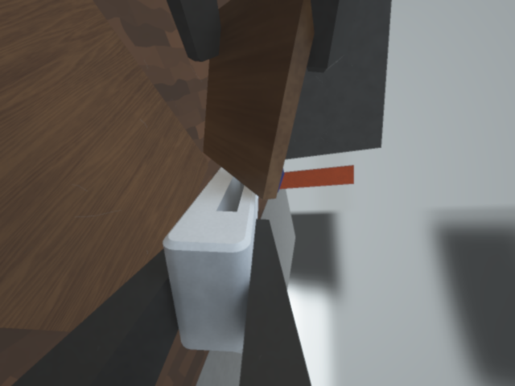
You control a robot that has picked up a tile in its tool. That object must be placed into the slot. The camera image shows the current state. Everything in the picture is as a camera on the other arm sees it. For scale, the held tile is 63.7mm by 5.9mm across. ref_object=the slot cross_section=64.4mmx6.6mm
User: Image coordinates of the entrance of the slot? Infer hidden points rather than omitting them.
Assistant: (239, 179)

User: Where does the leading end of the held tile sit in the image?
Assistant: (230, 170)

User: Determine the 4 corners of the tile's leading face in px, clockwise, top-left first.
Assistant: (202, 152), (212, 153), (276, 198), (262, 200)

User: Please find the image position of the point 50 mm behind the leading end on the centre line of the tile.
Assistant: (246, 43)

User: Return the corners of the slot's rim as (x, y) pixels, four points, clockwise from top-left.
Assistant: (240, 162), (250, 162), (237, 211), (216, 211)

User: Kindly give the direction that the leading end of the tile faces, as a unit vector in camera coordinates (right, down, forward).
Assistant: [-0.17, 0.91, 0.38]

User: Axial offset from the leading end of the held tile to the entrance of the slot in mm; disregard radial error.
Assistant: 3.1 mm

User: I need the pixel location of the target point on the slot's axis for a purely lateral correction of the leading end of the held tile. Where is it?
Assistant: (239, 172)

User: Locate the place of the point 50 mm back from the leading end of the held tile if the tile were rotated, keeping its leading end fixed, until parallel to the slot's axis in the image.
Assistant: (227, 41)

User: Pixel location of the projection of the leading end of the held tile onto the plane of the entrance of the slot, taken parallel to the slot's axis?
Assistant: (230, 176)

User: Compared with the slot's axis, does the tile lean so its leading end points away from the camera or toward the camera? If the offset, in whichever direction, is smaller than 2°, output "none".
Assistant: none

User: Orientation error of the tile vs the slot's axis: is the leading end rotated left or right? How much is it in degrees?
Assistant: left, 8°

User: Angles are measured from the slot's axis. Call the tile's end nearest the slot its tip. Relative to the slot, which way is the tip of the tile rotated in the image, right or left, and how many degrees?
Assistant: Left, 8 degrees

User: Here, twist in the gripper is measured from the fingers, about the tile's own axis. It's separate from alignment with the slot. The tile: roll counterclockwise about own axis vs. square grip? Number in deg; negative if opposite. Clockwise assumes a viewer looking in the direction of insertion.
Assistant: -24

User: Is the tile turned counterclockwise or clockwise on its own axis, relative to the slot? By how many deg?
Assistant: counterclockwise, 34°
